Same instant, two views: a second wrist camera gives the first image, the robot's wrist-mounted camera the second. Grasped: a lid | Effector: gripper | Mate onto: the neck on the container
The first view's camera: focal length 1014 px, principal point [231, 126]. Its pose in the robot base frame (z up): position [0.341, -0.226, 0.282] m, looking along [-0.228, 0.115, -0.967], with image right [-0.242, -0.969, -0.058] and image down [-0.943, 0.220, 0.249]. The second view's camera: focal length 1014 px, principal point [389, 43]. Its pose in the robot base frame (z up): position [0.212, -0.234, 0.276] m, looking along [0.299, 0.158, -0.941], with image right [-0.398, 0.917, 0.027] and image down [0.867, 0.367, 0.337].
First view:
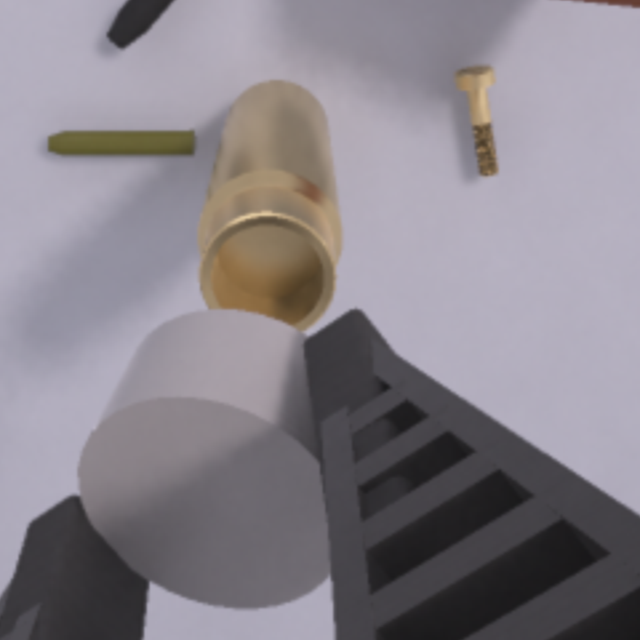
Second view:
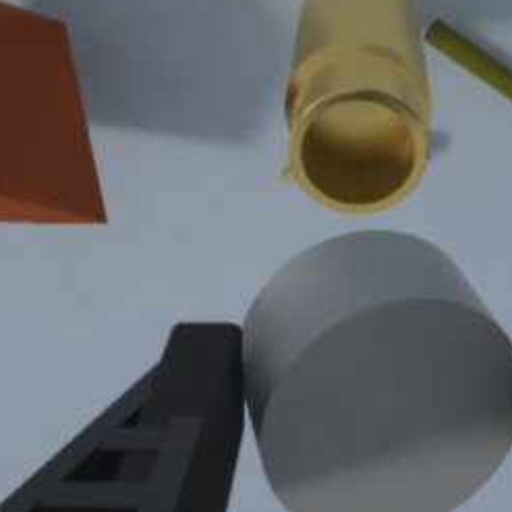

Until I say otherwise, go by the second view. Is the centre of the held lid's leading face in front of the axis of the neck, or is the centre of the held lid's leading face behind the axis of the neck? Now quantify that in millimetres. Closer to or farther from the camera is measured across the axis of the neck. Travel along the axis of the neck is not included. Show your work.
The second view: leading end at [359, 340], neck at [358, 153]
The first view: leading end at [242, 410], neck at [267, 278]
Let g be the gap along the axis, d the offset away from the second view's camera, and s the offset to the right in the second view
s ≈ 0.2 mm
In the second view it looks 22.2 mm out along the axis: 0.44 g + 0.9 d = 22.2
In the first view it looks 15.7 mm out along the axis: 0.39 g - 0.71 d + 0.59 s = 15.7
Solving: g = 44.9 mm, d = 2.7 mm
=> Behind, 2.7 mm
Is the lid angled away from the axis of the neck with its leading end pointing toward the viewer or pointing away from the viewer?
Away
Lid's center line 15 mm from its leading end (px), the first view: [209, 504]
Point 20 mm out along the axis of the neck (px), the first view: [263, 333]
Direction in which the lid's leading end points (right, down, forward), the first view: [0.25, -0.42, 0.87]
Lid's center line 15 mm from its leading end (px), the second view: [396, 418]
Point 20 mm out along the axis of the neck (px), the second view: [357, 215]
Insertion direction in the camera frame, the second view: [-0.03, -0.34, 0.94]
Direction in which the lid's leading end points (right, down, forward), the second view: [-0.29, -0.29, 0.91]
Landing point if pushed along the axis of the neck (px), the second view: [359, 169]
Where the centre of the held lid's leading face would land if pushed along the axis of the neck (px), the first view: [255, 266]
